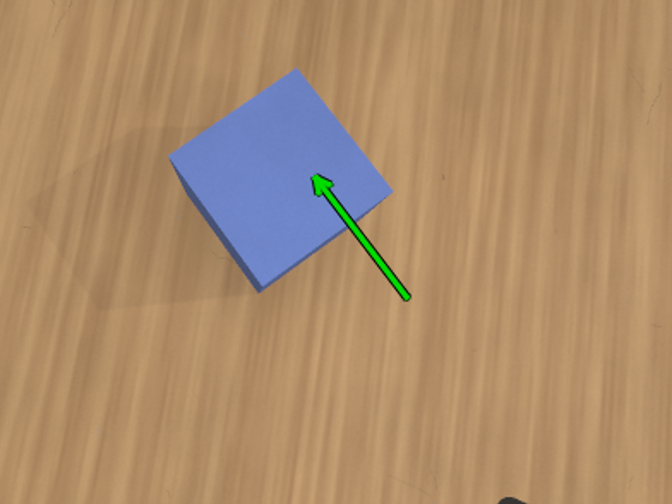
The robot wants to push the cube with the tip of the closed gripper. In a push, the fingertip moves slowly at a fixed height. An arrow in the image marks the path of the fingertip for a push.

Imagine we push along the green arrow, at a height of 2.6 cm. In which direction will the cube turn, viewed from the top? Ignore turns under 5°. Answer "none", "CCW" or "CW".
CCW
